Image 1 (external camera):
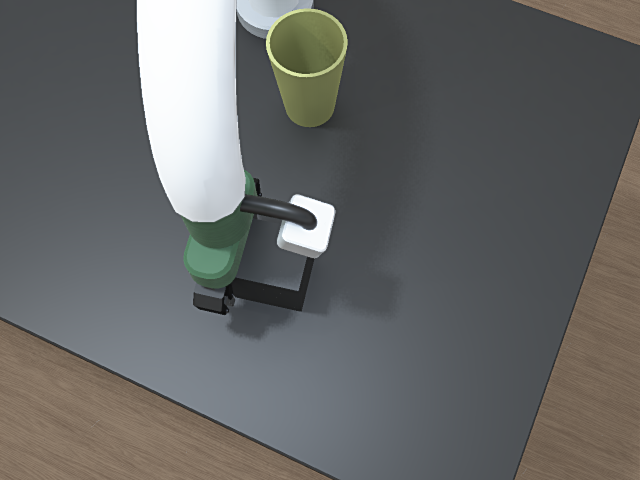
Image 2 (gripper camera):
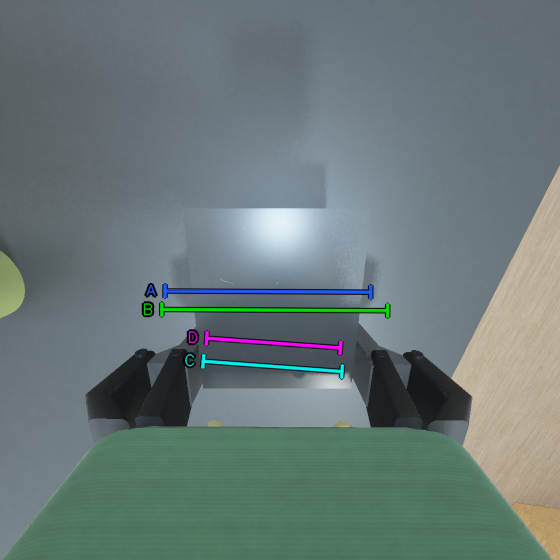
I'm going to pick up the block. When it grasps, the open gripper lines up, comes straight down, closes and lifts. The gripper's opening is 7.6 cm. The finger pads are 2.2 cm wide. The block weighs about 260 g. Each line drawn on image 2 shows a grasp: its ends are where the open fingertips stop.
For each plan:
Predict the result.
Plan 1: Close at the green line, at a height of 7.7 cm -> The fingers miss it, and close on air.
